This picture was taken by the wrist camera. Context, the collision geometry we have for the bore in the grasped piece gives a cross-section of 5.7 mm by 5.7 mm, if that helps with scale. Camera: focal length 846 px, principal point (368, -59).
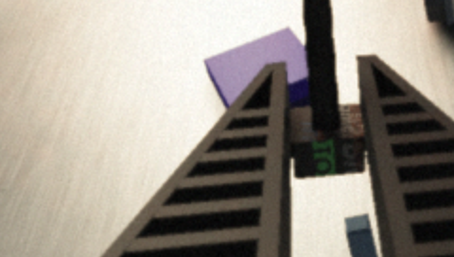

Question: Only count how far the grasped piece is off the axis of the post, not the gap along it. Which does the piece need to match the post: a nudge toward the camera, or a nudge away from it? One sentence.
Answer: It needs a nudge toward the camera.

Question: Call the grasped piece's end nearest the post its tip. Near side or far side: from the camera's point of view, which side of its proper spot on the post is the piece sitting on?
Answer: Far side

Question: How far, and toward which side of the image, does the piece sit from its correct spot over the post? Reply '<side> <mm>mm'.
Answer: left 2.6mm

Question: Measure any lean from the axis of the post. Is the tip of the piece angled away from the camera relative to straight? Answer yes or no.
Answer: no

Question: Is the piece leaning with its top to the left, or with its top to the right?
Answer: Top to the right
